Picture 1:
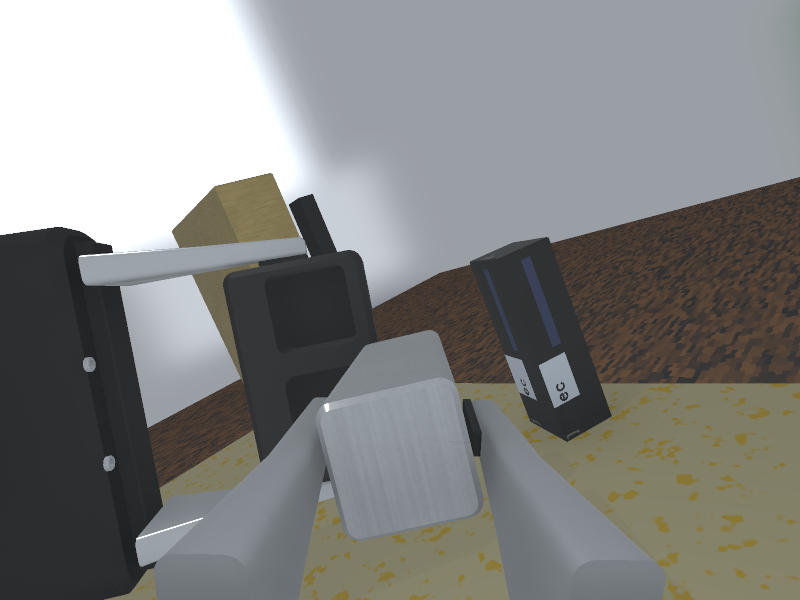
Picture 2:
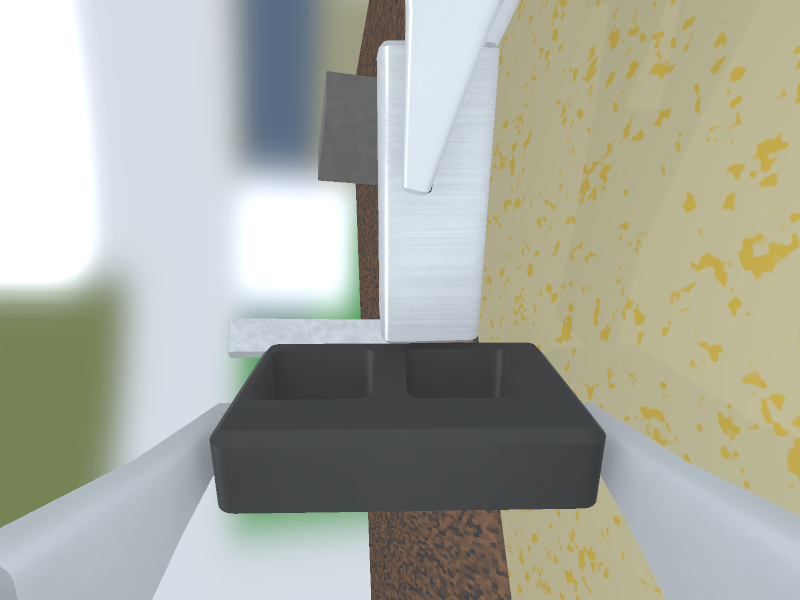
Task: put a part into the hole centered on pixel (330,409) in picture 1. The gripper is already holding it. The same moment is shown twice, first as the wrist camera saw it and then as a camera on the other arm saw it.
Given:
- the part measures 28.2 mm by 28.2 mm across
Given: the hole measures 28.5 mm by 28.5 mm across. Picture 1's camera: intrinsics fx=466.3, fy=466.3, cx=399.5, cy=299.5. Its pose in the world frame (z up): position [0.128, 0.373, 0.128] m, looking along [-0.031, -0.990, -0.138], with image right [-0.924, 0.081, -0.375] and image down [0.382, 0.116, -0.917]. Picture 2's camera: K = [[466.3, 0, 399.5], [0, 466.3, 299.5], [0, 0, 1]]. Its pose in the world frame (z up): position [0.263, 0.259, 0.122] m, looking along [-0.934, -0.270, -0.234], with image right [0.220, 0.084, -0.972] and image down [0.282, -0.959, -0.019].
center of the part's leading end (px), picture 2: (425, 323)
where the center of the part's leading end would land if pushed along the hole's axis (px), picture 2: (425, 330)
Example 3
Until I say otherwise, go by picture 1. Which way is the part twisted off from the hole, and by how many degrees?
Counterclockwise, 3°
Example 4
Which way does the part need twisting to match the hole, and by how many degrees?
Clockwise, 3°
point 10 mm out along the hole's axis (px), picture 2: (462, 333)
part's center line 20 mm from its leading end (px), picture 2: (427, 262)
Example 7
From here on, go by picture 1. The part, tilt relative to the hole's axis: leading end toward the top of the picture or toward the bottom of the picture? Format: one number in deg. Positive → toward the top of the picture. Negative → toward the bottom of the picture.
1
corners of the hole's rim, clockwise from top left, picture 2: (403, 349), (503, 348), (532, 397), (407, 398)
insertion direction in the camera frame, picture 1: [-0.05, -0.04, 1.00]
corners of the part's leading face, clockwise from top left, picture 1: (363, 348), (434, 331), (451, 402), (380, 418)
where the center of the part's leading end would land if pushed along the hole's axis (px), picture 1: (407, 374)
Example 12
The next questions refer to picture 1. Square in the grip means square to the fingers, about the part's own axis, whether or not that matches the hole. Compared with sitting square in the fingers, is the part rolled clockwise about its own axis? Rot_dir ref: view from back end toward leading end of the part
no
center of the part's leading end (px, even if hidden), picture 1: (407, 375)
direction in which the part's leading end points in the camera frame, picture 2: [-0.01, 0.93, 0.37]
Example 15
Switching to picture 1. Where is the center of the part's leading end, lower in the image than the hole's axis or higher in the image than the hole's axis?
higher
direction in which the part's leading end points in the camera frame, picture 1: [0.04, -0.06, 1.00]
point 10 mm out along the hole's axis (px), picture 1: (327, 417)
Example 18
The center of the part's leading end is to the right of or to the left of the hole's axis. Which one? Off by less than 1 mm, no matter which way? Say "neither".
right
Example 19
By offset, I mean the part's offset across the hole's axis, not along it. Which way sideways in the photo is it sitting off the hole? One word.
right
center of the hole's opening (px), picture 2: (461, 370)
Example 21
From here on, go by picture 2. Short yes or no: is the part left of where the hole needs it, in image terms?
Yes
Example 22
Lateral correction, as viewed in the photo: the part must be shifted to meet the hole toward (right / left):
Right
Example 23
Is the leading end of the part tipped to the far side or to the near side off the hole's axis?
far side
